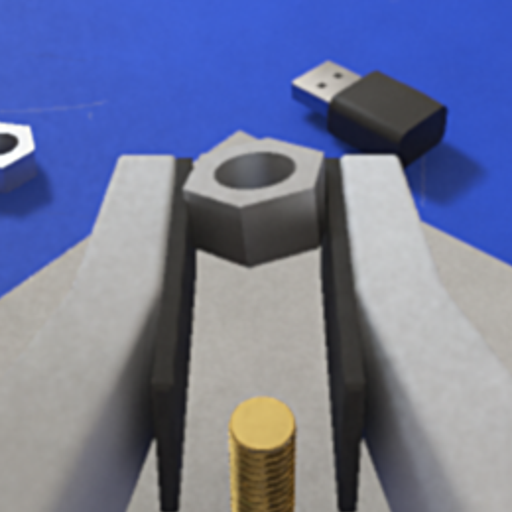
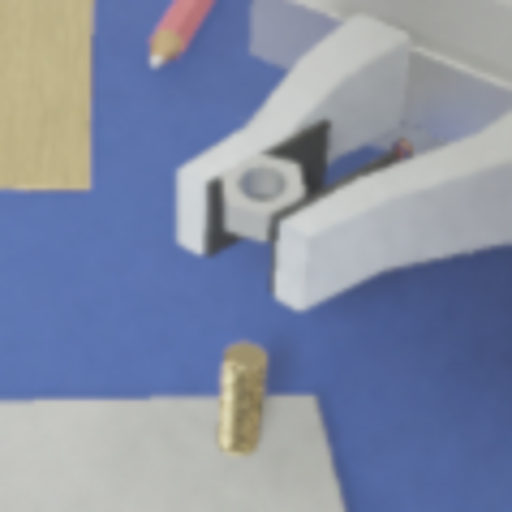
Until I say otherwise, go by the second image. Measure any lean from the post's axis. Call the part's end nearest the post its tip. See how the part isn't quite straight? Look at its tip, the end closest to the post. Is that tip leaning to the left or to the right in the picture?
Right
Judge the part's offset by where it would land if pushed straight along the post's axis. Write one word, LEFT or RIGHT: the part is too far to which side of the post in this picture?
RIGHT
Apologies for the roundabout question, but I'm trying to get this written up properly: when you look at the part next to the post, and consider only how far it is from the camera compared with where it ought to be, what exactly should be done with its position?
Move it closer to the camera
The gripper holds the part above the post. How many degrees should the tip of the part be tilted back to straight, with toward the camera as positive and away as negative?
+13°
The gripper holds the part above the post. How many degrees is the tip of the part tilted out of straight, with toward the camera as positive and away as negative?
-13°
